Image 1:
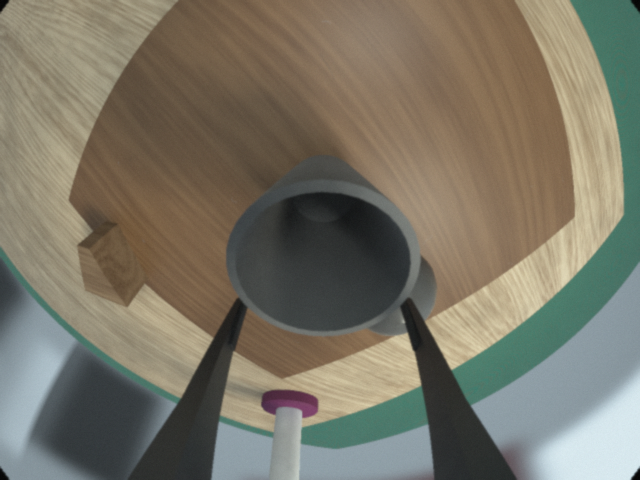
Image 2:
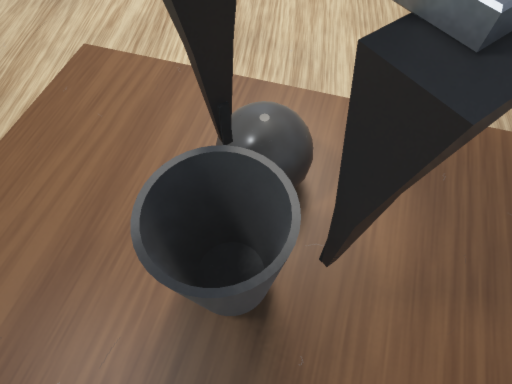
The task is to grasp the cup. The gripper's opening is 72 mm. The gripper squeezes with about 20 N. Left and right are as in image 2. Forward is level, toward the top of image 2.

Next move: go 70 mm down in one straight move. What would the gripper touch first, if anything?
The ball
